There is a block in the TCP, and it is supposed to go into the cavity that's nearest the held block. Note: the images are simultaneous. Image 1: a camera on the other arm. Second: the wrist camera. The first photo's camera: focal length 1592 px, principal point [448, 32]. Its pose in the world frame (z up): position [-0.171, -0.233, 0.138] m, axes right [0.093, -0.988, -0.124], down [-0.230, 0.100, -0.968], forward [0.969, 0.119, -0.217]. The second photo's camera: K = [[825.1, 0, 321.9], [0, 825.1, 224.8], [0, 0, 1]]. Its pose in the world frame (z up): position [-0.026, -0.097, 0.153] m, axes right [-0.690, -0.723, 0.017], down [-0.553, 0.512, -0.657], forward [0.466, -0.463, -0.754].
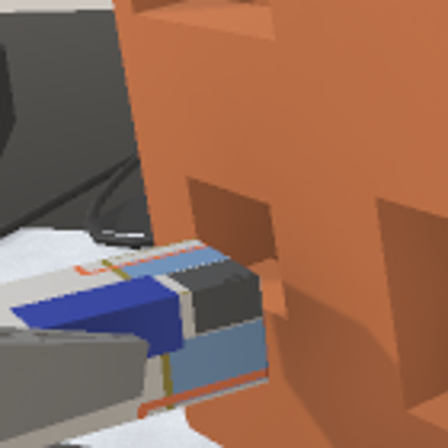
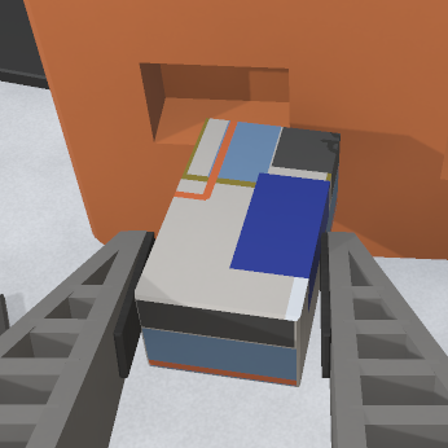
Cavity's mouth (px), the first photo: [235, 245]
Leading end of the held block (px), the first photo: [233, 307]
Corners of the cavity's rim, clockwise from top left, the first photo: [186, 176], [269, 204], [287, 319], [204, 283]
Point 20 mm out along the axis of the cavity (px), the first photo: [125, 285]
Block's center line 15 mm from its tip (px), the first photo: [142, 330]
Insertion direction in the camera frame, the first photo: [0.77, -0.23, 0.59]
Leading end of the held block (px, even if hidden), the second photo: [274, 160]
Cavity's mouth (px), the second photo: [218, 107]
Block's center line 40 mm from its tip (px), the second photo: [222, 333]
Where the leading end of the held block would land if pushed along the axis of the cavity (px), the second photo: [277, 131]
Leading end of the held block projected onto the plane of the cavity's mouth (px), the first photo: [275, 290]
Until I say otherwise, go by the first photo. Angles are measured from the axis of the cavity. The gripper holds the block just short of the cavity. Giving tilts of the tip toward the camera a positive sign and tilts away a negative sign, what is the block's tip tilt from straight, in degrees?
+4.5°
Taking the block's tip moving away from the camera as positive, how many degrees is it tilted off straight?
-4.5°
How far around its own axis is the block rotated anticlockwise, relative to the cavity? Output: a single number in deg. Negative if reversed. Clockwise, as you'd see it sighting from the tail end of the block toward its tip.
0.0
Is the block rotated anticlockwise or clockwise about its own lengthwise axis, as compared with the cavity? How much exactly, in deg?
0.0 degrees
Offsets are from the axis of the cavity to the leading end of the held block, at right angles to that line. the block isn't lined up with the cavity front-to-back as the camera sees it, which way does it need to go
back, away from the camera
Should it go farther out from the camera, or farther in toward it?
Farther out from the camera, 8.0 mm.
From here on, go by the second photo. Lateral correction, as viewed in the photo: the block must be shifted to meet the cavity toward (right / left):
Left
